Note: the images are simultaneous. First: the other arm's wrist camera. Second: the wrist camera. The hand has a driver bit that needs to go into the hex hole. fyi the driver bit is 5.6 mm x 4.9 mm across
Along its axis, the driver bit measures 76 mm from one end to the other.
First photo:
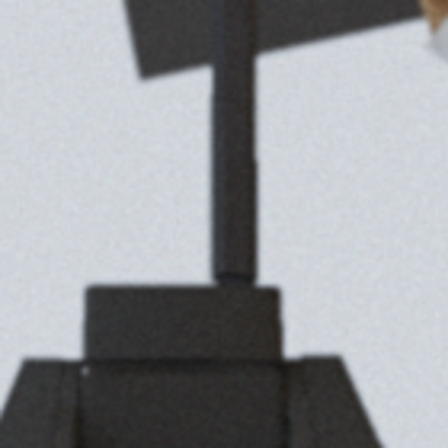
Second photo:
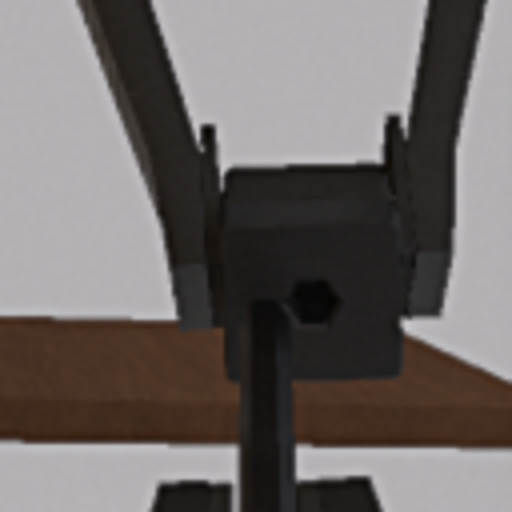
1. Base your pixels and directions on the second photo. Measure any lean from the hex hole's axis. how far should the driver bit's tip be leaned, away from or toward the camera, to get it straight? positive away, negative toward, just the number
+3°
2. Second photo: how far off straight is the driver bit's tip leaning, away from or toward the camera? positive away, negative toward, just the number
-3°
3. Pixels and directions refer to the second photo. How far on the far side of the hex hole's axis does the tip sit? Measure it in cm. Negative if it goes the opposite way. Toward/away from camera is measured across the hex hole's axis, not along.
0.04
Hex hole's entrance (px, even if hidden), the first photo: (184, 305)
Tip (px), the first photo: (234, 282)
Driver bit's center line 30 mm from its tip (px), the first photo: (233, 42)
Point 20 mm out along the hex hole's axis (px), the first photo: (185, 134)
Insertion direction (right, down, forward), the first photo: [-0.02, 0.90, -0.44]
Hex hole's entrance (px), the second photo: (312, 303)
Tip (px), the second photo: (265, 318)
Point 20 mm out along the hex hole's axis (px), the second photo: (319, 376)
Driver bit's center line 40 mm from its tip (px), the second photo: (267, 506)
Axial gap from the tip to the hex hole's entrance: 0.27 cm
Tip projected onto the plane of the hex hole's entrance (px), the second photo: (265, 309)
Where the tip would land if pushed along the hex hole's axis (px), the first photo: (235, 307)
